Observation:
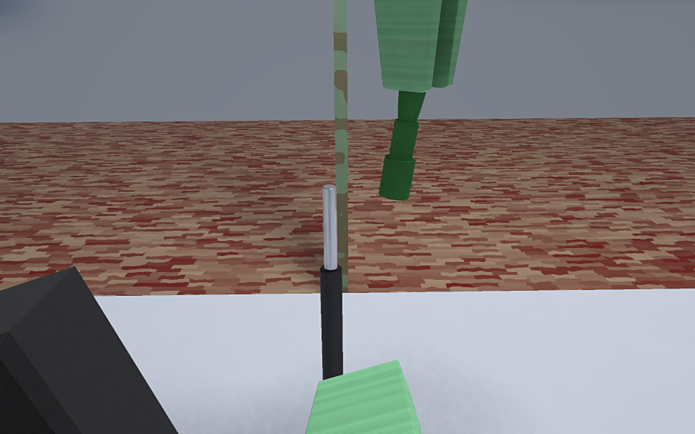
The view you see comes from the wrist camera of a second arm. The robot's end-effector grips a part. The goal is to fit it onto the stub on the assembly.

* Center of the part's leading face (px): [393, 195]
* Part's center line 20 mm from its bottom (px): [402, 144]
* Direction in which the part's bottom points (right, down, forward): [-0.14, 0.93, 0.33]
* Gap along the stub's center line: 1.3 mm
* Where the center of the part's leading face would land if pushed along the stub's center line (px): [393, 199]
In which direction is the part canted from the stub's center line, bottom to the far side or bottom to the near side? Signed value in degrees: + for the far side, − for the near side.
-2
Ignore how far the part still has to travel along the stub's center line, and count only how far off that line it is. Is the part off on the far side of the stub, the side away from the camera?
No
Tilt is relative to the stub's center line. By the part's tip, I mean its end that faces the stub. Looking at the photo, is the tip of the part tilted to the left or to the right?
To the left.
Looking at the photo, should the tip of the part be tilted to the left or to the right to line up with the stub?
To the right.
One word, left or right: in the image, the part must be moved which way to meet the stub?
left
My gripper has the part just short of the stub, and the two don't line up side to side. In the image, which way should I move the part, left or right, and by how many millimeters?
Left, 25.5 mm
